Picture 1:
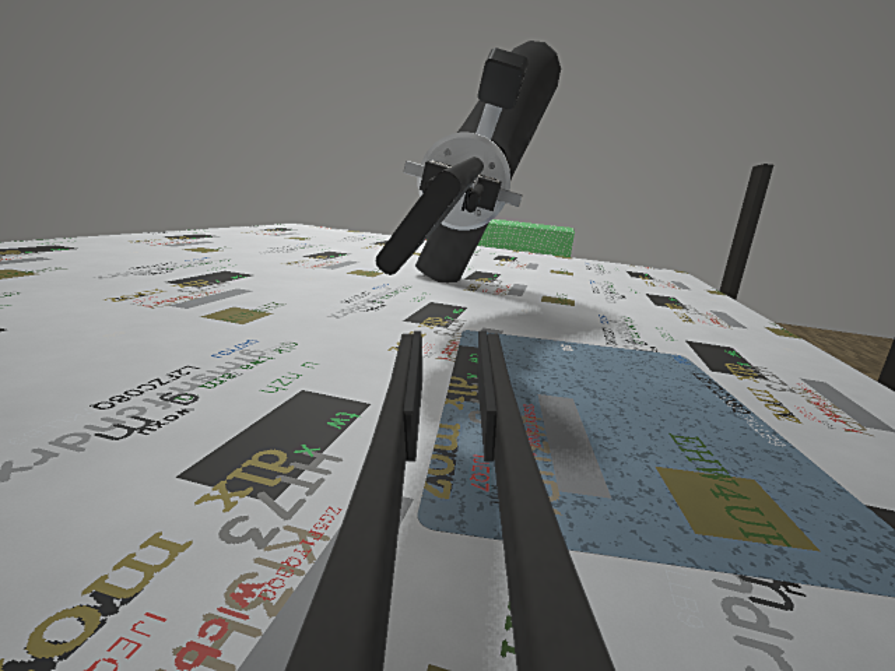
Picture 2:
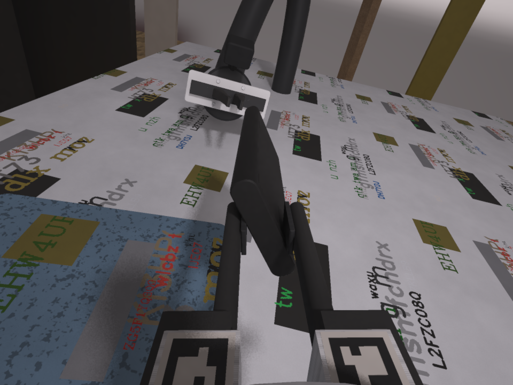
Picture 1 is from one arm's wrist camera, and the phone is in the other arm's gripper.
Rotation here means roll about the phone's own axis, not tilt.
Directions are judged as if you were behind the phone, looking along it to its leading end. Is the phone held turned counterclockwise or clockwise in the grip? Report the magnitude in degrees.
counterclockwise, 23°
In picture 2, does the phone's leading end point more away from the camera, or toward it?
away
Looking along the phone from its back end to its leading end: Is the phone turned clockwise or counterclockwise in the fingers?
counterclockwise
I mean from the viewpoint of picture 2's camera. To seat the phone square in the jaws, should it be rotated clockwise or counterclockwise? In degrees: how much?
clockwise, 23°
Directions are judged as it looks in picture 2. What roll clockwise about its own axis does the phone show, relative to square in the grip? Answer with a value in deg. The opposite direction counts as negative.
-23
